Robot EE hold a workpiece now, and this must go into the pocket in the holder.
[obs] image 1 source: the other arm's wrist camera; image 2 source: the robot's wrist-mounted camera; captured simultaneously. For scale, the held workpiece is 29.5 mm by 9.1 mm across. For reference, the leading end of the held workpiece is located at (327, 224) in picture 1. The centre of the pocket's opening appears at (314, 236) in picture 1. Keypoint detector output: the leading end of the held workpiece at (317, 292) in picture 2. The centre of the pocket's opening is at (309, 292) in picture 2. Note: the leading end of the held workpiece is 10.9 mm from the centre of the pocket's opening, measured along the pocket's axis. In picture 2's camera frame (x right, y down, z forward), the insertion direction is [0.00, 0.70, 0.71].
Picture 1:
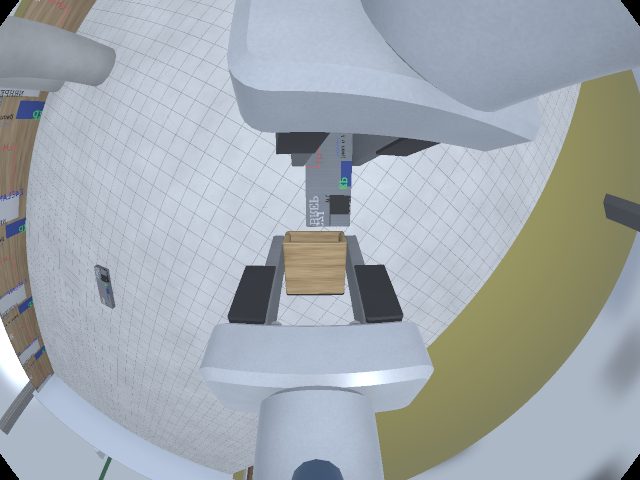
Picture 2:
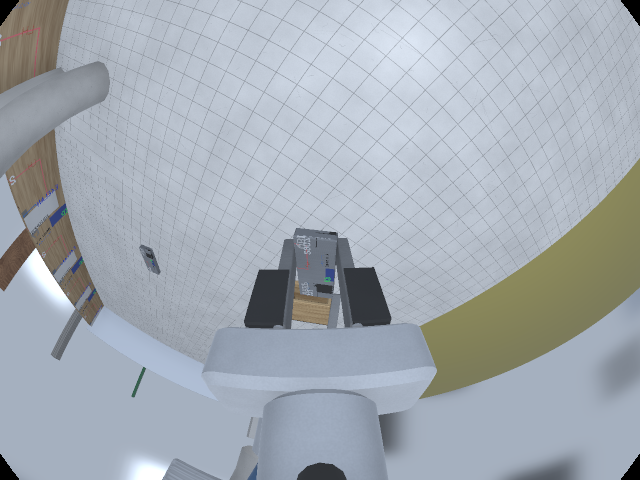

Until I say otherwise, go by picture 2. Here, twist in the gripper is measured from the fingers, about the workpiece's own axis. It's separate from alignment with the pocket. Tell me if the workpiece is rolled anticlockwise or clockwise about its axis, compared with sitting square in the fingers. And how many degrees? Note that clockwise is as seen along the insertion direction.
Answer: clockwise, 11 degrees

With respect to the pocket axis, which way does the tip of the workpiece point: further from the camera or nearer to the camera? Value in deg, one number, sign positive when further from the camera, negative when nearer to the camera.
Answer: 0

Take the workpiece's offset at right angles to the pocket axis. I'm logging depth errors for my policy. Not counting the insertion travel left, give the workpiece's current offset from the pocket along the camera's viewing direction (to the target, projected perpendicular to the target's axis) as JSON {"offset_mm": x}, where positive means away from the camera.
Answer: {"offset_mm": -7.6}

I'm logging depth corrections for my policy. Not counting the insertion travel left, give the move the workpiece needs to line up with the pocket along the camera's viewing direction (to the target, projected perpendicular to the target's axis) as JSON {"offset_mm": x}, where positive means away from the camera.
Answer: {"offset_mm": 7.6}

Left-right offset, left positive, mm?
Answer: -7.5 mm

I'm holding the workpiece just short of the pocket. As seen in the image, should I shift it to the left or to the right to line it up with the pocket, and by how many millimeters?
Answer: To the left, 7.5 mm
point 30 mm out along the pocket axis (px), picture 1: (314, 196)
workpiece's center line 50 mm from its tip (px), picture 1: (328, 151)
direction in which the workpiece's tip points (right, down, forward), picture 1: [0.00, 0.92, 0.38]
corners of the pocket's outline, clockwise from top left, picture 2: (292, 282), (329, 288), (326, 302), (288, 296)
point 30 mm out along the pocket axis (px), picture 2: (307, 274)
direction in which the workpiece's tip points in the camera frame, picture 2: [0.00, 0.70, 0.71]
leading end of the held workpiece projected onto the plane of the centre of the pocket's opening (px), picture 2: (317, 298)
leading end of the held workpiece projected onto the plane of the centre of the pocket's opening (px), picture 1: (327, 239)
